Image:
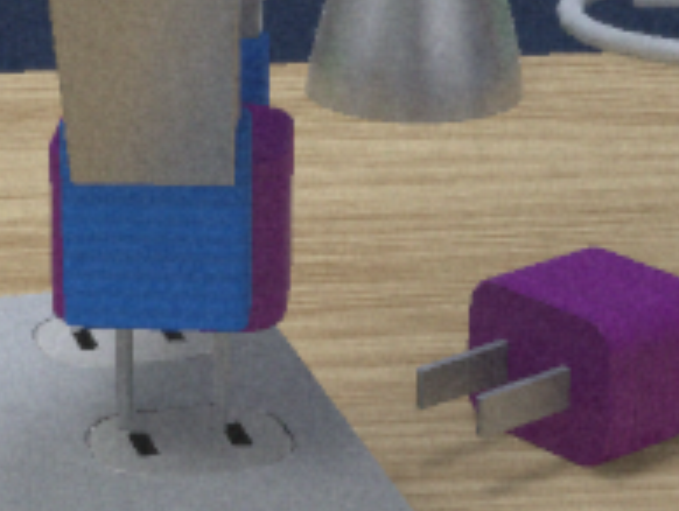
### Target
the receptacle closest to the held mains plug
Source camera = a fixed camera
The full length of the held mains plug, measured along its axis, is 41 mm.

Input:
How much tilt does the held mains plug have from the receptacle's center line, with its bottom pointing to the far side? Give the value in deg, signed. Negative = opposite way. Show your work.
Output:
If it were straight, the held mains plug would be seen about 66° from end-on
It's seen about 66° from end-on
Its top leans 66 - 66 = 0°
=> 0

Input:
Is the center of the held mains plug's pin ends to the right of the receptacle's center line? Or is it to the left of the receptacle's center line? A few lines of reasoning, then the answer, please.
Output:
Bottom at (172, 423), receptacle at (190, 439)
Gap along the axis ≈ 1.2 mm
Pushed straight in, it lands at (172, 432)
Its miss has a component of 17.3 px left
Scale that way ≈ 7.58 px/mm
Offset = 17.3 / 7.58 = 2.3 mm
=> Left

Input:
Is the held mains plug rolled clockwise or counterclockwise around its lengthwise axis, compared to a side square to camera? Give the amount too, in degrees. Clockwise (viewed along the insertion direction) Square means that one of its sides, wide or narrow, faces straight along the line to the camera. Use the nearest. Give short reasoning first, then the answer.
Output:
Across its bottom, its midline runs from (119, 421) to (226, 426)
Square to the camera, that would run from (119, 423) to (226, 423)
So it's rolled about 6° clockwise
=> 6° clockwise

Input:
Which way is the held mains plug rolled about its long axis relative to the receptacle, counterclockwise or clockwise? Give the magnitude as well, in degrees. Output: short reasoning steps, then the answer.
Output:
Across its bottom, its midline runs from (119, 421) to (226, 426)
Matched to the receptacle, that would run from (120, 428) to (224, 418)
So it's rolled about 19° clockwise
=> 19° clockwise

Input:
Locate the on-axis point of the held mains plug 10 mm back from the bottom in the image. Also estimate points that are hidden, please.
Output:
(172, 354)

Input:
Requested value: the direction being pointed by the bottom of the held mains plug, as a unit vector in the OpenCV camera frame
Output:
[0.00, 0.92, 0.39]

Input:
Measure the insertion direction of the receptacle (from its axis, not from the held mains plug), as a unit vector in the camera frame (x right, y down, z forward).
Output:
[0.00, 0.92, 0.39]

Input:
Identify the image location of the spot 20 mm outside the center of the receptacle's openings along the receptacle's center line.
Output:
(190, 297)

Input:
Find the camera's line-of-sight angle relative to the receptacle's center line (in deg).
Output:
66

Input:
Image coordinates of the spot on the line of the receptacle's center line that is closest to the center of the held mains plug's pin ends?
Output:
(190, 430)

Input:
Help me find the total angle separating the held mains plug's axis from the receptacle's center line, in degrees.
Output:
0
